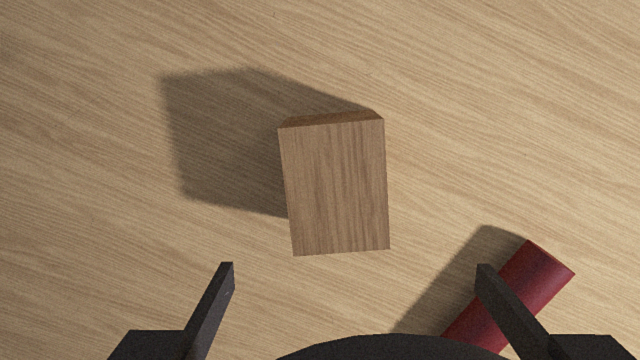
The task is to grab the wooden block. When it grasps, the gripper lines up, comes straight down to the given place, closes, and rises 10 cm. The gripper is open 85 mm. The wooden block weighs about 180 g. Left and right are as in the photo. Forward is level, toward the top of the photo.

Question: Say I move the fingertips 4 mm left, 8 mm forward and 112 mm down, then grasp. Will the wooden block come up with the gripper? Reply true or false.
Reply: true
